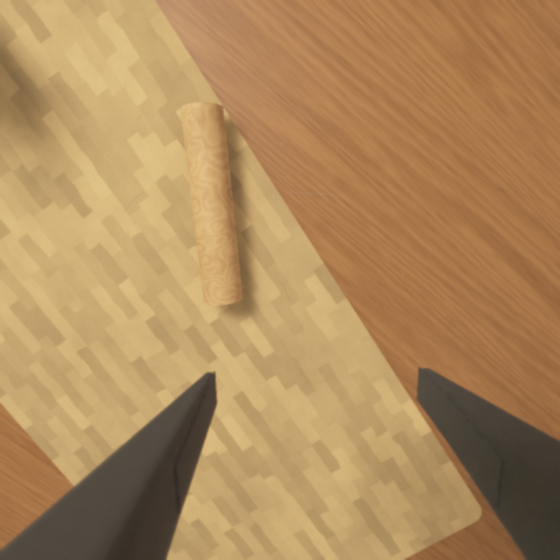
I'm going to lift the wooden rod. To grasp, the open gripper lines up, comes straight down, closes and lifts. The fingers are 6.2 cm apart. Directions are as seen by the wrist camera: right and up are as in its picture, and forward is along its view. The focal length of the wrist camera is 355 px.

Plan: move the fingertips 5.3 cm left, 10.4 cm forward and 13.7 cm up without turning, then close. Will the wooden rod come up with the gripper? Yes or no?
Yes

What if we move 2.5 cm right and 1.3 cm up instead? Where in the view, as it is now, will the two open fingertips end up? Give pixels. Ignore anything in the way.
(295, 344) and (496, 340)

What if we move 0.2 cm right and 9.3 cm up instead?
(221, 85) and (422, 80)

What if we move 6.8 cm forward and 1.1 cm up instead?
(240, 323) and (364, 321)

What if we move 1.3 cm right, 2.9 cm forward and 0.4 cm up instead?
(263, 355) and (422, 352)

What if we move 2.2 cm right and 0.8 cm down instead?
(288, 412) and (489, 408)

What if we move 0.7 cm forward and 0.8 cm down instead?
(220, 403) and (408, 399)

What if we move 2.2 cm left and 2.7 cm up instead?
(145, 301) and (345, 297)
